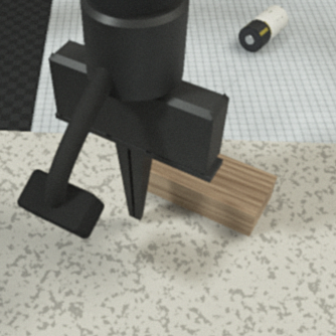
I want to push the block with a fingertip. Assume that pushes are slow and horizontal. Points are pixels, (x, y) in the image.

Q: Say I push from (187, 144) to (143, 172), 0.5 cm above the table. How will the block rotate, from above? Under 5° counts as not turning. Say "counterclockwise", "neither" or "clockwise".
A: counterclockwise
